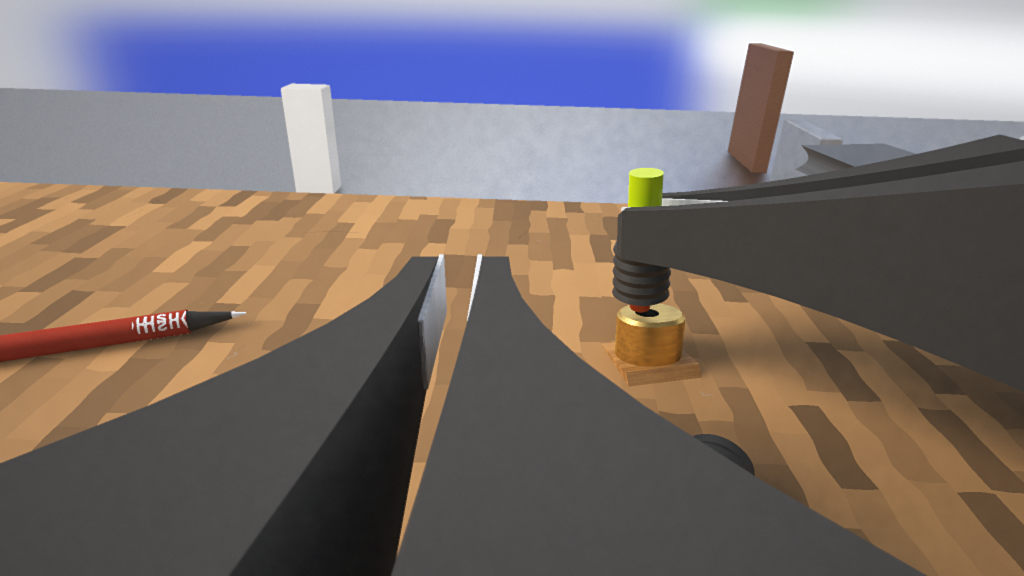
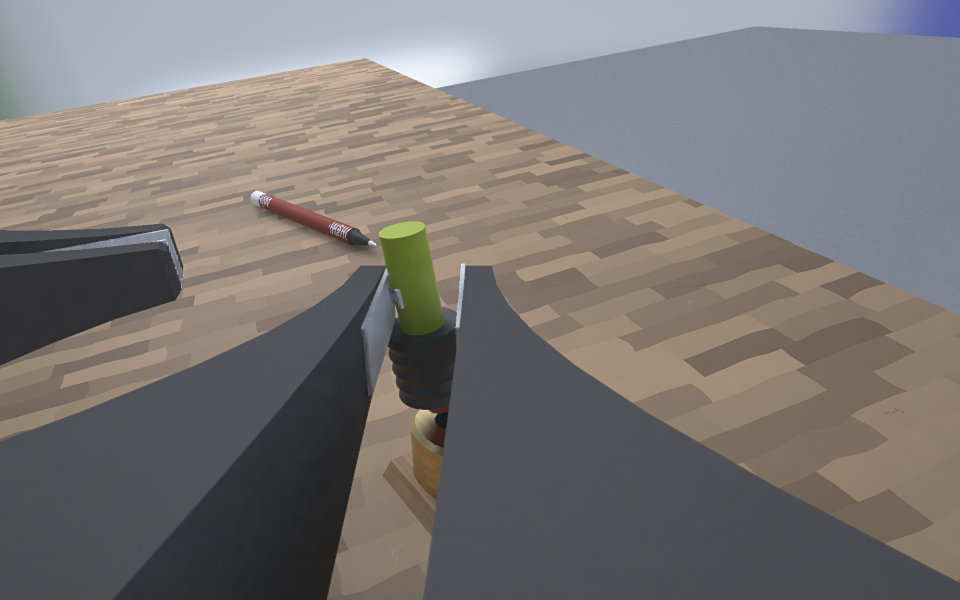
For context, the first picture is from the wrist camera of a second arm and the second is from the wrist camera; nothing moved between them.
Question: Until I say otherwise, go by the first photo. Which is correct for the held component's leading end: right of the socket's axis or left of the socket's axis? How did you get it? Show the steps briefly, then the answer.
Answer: Tip at x=639, y=307, socket at x=647, y=312
Gap along the axis ≈ 2.3 mm
Pushed straight in, it lands at x=639, y=314
Its miss has a component of 7.6 px left
Scale that way ≈ 3.28 px/mm
Offset = 7.6 / 3.28 = 2.3 mm
Answer: Left
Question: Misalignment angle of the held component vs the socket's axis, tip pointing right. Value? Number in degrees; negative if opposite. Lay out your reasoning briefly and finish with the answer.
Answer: Tip at x=639, y=307
30 mm back along its center line: x=644, y=216
If it were straight, that would be at x=646, y=211
The difference has a component of 1.9 px left
At about 3.54 px/mm, that's 1.9 / 3.54 = 0.5 mm
Its back end leans asin(0.5 / 30) = 1° that way, so its tip points right
Answer: 1
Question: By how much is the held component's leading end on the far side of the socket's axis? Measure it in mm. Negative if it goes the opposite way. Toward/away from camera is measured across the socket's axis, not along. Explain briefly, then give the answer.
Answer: The first photo: tip at x=639, y=307, socket at x=647, y=312
The second photo: tip at x=441, y=405, socket at x=450, y=419
Let g be the gap along the axis, d the offset away from the first photo's camera, and s the offset to the right in the first photo
s ≈ -2.3 mm
In the first photo it looks 1.4 mm out along the axis: 0.93 g + 0.36 d = 1.4
In the second photo it looks -2.2 mm across the axis (right is positive): 0.99 d + 0.11 s = -2.2
Solving: g = 2.3 mm, d = -2.0 mm
Answer: -2.0
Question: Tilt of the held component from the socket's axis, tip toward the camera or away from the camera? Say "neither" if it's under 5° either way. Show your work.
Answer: Tip at x=639, y=307
30 mm back along its center line: x=644, y=216
If it were straight, that would be at x=646, y=211
The difference has a component of 3.2 px toward the camera
At about 0.72 px/mm, that's 3.2 / 0.72 = 4.4 mm
Its back end leans asin(4.4 / 30) = 8° that way, so its tip points away from the camera
Answer: Away
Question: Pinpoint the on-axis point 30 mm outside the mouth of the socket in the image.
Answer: x=654, y=218
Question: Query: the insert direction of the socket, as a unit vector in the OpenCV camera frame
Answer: [0.01, 0.94, 0.34]
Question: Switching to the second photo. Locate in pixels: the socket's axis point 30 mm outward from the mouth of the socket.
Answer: x=447, y=299
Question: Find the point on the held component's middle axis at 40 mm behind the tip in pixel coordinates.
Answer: x=404, y=242
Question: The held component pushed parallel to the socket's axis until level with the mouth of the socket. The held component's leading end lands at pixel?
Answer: x=441, y=413
